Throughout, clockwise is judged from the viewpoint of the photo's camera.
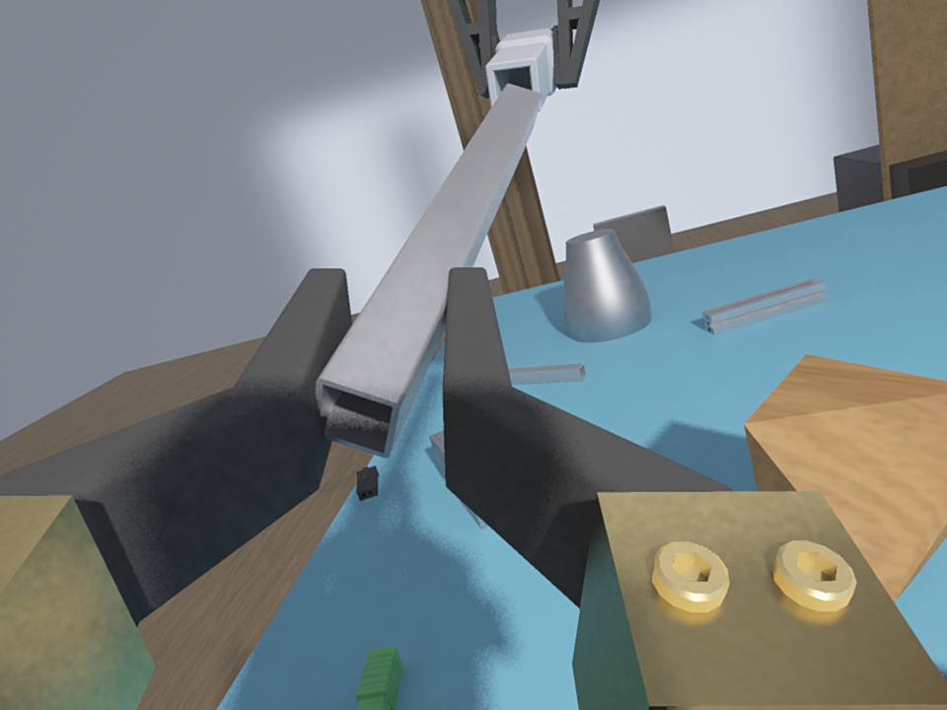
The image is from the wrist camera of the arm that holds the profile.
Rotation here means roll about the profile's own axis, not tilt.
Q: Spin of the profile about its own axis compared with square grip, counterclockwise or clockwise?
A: clockwise
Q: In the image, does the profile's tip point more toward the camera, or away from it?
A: away
